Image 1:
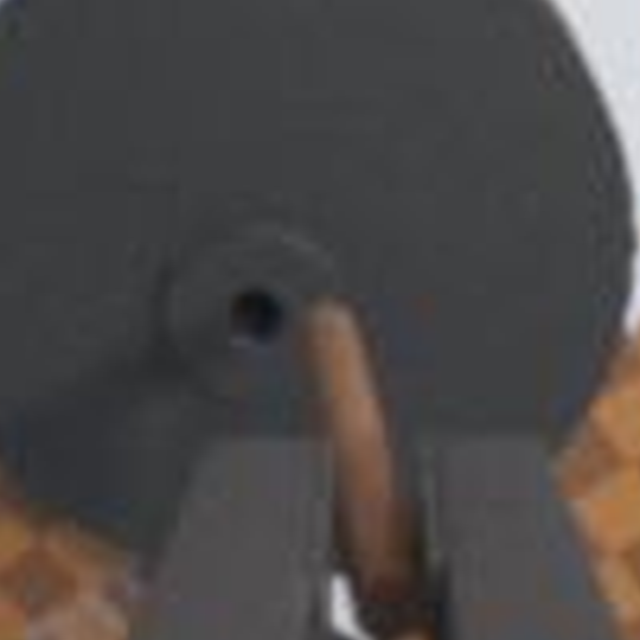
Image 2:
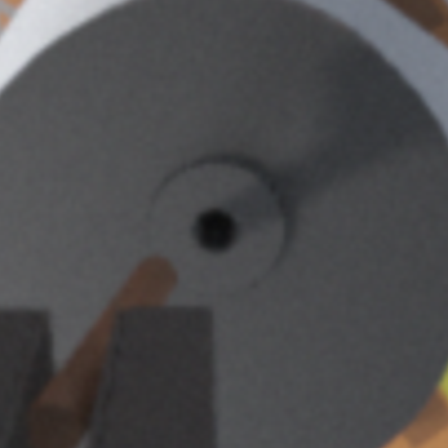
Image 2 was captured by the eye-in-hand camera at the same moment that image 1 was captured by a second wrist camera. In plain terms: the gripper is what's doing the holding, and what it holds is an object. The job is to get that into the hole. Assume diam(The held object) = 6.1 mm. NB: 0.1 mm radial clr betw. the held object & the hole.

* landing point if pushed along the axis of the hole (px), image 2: (162,253)
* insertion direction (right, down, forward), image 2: [0.01, -0.32, 0.95]
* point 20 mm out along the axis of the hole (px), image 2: (211,265)
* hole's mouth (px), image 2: (216,230)
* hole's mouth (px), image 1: (254,317)
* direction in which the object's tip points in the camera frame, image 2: [0.11, -0.32, 0.94]
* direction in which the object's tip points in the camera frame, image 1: [-0.12, -0.43, 0.89]
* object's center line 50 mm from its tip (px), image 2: (69,405)
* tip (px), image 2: (155,276)
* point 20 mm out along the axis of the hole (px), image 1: (244,390)
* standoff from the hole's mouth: 13.1 mm
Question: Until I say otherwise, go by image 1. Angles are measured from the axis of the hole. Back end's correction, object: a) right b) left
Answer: b
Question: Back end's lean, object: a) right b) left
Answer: a
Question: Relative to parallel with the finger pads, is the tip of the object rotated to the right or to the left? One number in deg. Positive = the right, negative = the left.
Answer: -6
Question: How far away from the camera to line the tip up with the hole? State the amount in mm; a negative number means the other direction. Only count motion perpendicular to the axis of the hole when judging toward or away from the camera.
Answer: 4.4
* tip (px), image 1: (324,332)
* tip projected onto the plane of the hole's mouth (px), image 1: (326,287)
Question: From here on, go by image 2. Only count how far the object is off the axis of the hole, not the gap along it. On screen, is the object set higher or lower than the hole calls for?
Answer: lower
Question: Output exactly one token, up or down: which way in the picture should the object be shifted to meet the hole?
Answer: up
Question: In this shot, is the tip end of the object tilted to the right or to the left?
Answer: It's tilted to the right.
